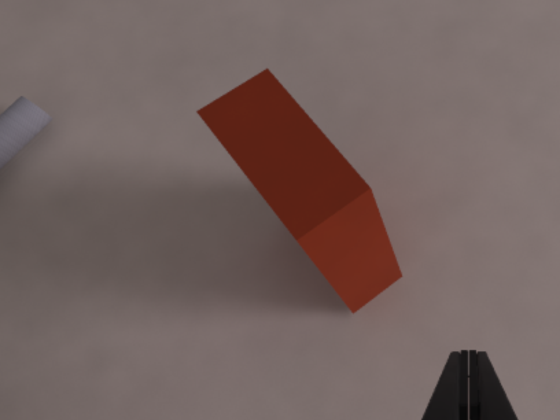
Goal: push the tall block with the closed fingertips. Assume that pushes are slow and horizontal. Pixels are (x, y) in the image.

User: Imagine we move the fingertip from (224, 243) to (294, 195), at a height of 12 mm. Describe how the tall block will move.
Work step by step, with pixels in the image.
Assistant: In the image, it goes mostly right.
The center of mass is at (316, 207). Projected to the push's height, it's at (334, 237).
The push's line passes above the center of mass.
Pushing right, above the center of mass, turns it clockwise.
Answer: It slides, and turns clockwise by about 20° (seen from above).
